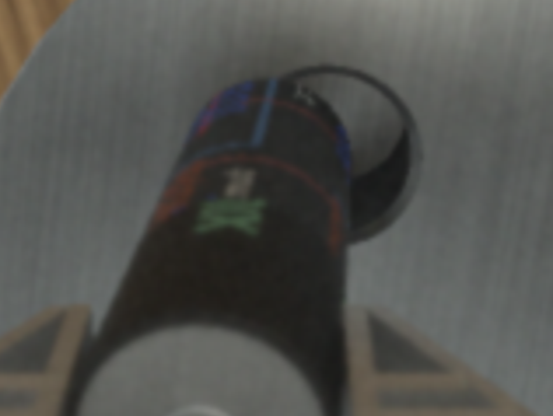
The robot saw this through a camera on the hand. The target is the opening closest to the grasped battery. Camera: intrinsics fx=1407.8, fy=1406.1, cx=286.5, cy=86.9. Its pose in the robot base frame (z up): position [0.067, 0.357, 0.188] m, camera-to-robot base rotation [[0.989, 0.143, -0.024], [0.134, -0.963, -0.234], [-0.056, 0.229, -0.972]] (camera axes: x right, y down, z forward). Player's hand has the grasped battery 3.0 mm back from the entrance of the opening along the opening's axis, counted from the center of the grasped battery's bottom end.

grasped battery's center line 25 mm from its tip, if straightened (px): [250, 232]
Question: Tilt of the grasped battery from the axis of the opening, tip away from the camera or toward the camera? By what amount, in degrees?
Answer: 1° toward
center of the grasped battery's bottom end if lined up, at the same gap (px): [326, 165]
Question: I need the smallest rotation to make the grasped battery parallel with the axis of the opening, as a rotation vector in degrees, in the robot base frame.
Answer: [-1, 0, 0]
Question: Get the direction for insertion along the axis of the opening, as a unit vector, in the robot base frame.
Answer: [0.00, 0.00, -1.00]
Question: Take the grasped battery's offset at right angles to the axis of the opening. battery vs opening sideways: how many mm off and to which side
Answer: 6 mm, left
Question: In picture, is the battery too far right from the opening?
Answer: No
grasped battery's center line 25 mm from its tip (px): [250, 235]
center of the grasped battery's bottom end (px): [268, 158]
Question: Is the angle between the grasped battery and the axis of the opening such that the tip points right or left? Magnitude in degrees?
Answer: 0°
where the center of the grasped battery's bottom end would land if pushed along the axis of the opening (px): [270, 150]
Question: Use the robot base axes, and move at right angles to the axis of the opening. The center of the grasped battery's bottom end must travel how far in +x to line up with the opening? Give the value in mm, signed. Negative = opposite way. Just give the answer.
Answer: +6
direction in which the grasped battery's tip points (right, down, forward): [0.06, -0.24, 0.97]
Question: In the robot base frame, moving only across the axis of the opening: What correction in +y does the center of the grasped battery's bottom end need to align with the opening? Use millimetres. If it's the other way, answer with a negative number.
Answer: 0
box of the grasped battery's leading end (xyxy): [186, 77, 351, 236]
